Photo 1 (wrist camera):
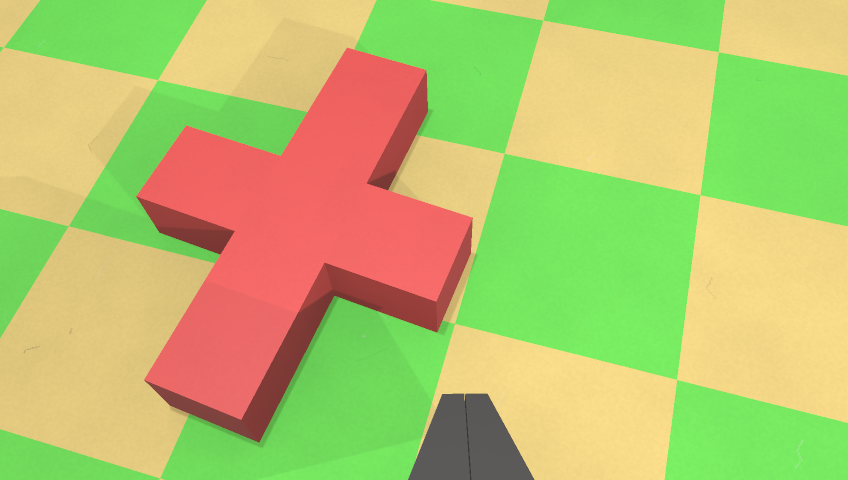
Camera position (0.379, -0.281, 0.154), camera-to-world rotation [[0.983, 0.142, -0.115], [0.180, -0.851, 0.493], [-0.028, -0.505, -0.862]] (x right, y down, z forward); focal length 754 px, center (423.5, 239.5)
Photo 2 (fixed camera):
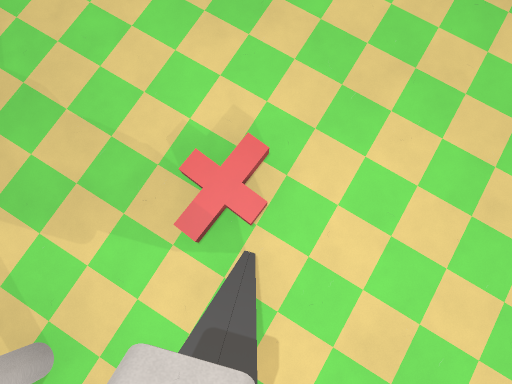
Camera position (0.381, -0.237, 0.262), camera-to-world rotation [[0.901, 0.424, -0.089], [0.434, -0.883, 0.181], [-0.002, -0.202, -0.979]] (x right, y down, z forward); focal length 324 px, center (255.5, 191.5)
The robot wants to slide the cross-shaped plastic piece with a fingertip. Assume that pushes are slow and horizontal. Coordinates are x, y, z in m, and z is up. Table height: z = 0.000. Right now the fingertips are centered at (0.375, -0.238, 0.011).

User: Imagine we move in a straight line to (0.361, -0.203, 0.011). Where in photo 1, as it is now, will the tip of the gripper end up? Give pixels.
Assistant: (425, 255)

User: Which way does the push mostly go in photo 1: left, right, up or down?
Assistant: up

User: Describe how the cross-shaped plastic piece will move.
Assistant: It slides, and turns counterclockwise by about 15° (seen from above).
